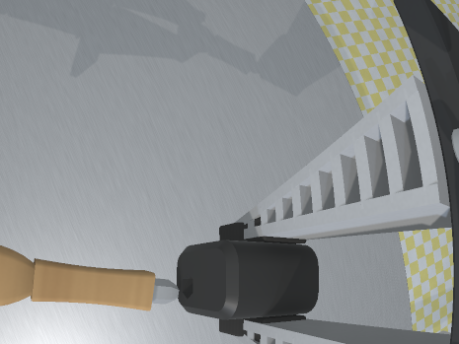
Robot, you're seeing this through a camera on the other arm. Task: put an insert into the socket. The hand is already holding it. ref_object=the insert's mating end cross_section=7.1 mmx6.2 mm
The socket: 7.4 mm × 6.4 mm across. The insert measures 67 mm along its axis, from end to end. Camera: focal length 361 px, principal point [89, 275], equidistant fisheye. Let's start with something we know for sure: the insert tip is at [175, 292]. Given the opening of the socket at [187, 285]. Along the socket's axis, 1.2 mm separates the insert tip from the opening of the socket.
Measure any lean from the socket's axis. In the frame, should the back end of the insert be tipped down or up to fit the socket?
down
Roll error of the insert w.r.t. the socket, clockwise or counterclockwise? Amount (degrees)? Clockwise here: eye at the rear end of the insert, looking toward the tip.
6 degrees clockwise
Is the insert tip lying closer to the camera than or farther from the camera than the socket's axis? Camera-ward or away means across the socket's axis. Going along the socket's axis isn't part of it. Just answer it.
farther
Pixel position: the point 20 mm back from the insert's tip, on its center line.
[108, 286]
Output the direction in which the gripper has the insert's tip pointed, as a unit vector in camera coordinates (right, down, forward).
[0.97, 0.10, 0.20]
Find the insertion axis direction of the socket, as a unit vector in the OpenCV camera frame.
[0.98, 0.00, 0.21]
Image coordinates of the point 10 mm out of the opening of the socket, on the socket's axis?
[154, 286]
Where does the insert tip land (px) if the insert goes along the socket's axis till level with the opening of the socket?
[179, 292]
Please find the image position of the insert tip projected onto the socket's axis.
[183, 285]
